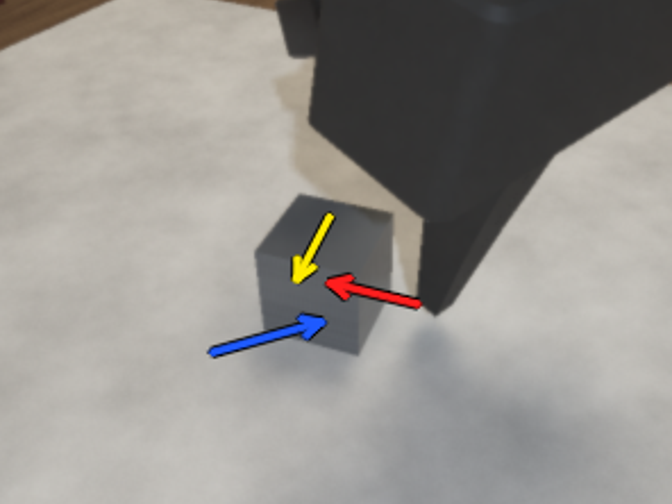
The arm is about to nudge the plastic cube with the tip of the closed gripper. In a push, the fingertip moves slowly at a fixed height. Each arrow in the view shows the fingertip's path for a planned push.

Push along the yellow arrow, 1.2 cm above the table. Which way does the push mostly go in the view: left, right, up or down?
down

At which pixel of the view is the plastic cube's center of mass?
(328, 272)

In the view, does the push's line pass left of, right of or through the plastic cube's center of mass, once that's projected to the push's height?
Left of it

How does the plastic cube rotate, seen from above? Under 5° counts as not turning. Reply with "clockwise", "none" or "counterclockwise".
counterclockwise
